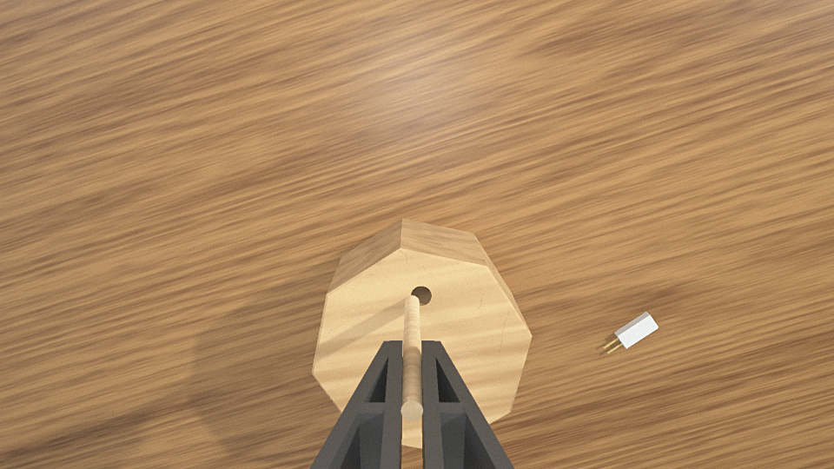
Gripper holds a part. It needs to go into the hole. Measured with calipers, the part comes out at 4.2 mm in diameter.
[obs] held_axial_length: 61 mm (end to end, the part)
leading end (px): (412, 302)
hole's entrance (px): (421, 295)
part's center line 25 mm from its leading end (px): (412, 336)
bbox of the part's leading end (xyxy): [404, 295, 419, 309]
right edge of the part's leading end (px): (419, 302)
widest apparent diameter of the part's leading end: 15 px
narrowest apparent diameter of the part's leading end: 14 px
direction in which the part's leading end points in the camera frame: [0.00, -0.24, 0.97]
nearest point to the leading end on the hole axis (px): (421, 296)
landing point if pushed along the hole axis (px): (412, 302)
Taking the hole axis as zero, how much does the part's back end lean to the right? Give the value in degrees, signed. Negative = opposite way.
-0.1
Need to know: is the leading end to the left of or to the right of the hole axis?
left
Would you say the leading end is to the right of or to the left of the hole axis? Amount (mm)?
2.7 mm left
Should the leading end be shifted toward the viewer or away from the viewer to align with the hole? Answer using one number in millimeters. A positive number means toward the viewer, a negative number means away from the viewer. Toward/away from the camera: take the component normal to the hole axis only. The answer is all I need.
1.9
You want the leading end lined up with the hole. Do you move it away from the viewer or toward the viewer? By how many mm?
1.9 mm toward
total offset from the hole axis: 3.3 mm
